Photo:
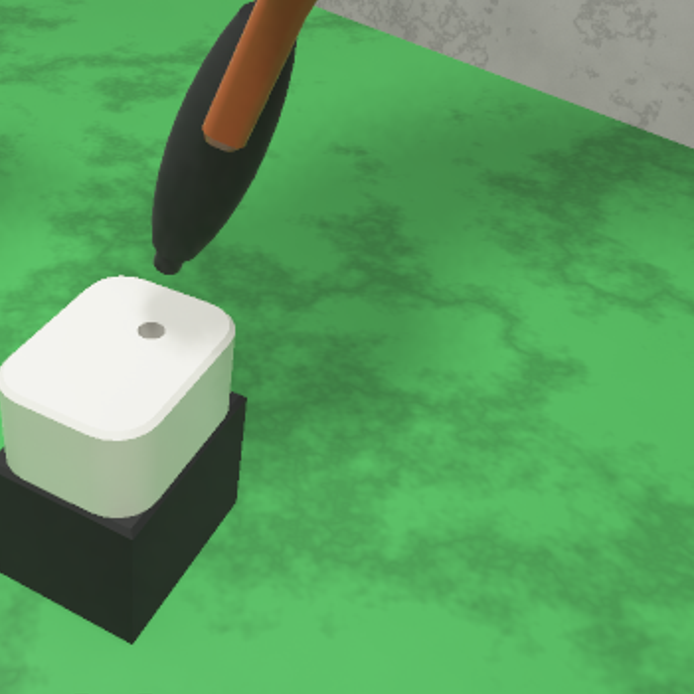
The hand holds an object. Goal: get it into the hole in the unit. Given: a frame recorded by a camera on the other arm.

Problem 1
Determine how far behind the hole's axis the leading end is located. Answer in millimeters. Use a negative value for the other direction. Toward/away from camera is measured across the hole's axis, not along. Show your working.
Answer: Leading end at x=166, y=264, hole at x=151, y=330
Gap along the axis ≈ 16.6 mm
Pushed straight in, it lands at x=164, y=348
Its miss has a component of 17.7 px toward the viewer
Scale that way ≈ 3.76 px/mm
Offset = 17.7 / 3.76 = 4.7 mm
=> -4.7

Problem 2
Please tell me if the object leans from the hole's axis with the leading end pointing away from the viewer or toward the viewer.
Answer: away

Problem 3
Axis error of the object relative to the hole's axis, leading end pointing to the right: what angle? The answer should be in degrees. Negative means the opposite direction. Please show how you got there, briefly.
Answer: Leading end at x=166, y=264
20 mm back along its center line: x=206, y=170
If it were straight, that would be at x=170, y=145
The difference has a component of 36.0 px to the right
At about 7.25 px/mm, that's 36.0 / 7.25 = 5.0 mm
Its tail end leans asin(5.0 / 20) = 14° that way, so its leading end points to the left
=> -14

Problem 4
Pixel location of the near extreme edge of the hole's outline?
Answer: x=151, y=339

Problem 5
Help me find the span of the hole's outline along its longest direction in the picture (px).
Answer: 28 px

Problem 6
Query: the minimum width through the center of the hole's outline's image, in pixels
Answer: 17 px

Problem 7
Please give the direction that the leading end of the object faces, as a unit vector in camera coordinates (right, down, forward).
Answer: [-0.23, 0.57, 0.79]

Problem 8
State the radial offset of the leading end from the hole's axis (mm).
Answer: 5.2 mm
